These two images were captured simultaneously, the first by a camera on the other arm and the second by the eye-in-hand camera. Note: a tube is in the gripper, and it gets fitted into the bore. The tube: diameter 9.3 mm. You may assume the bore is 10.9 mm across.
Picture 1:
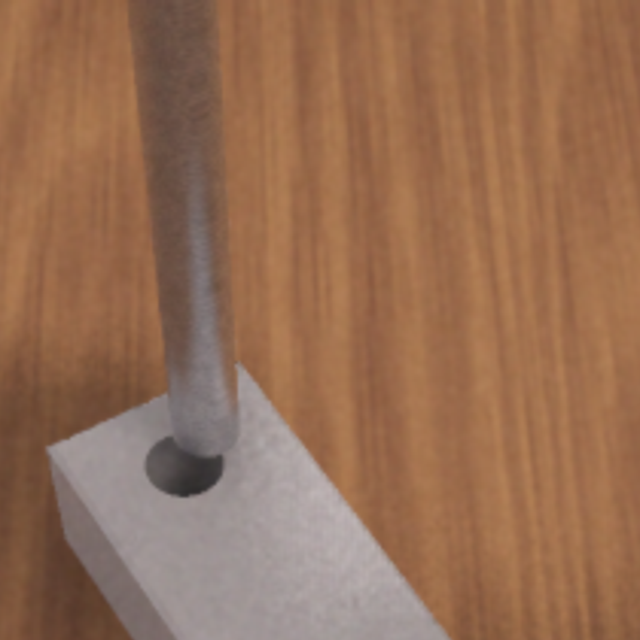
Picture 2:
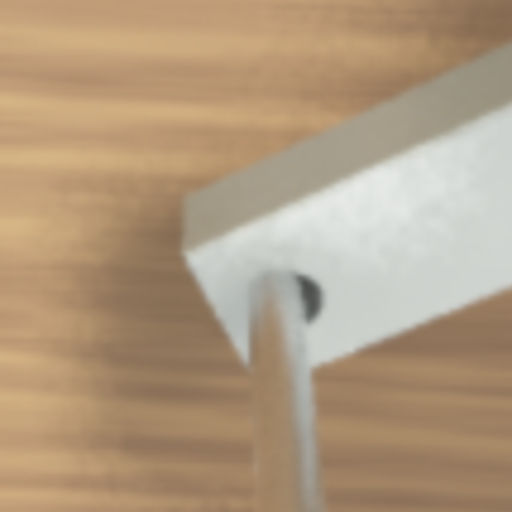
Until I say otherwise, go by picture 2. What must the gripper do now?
Move the tube 0.0029 m to the right and 0.0036 m away from the viewer. Then push it straight in.
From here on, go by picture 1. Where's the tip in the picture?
(206, 429)
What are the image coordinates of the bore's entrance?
(184, 464)
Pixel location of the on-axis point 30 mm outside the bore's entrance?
(169, 310)
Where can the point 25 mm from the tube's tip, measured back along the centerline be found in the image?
(195, 299)
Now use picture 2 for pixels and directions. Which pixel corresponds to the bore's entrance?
(292, 301)
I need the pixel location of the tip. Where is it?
(274, 294)
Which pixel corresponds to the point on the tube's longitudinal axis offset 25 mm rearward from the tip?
(280, 379)
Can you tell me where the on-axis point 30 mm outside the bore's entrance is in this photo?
(302, 404)
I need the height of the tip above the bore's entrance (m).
0.0030 m
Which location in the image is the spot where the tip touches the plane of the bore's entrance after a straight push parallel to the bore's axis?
(273, 284)
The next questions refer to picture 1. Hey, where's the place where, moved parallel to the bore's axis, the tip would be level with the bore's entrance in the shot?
(207, 444)
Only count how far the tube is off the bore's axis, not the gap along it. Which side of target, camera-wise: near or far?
Far.
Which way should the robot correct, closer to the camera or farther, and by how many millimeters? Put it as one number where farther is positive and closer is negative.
-3.3 mm
